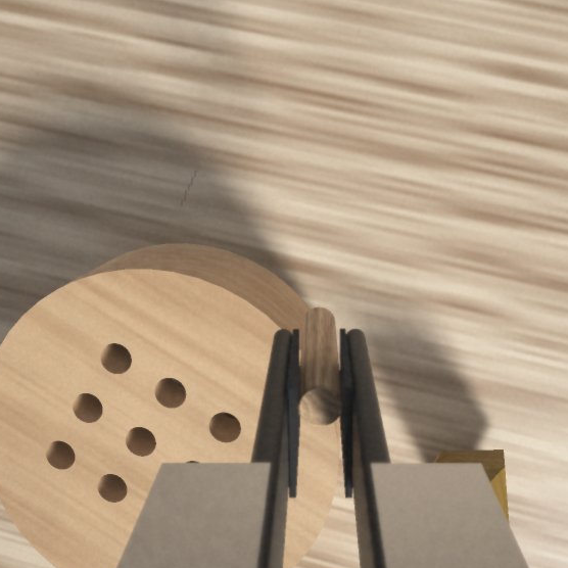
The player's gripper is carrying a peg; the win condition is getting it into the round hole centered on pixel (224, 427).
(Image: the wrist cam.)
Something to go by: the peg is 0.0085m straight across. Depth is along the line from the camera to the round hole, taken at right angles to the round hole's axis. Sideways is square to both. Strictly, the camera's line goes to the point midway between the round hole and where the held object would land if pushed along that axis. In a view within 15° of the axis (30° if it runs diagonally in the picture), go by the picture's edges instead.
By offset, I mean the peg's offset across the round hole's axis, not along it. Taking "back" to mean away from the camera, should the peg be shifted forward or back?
back
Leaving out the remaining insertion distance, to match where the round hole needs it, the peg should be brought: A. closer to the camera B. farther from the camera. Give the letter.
B
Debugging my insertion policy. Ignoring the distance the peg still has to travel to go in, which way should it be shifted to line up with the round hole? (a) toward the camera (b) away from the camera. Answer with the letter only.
b
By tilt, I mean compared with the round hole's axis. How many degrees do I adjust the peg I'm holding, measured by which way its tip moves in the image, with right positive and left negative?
5°
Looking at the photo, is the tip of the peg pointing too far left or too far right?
It's pointing too far left.
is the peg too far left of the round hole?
no
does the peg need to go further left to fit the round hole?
yes
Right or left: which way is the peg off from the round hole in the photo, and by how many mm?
Right, 13.4 mm
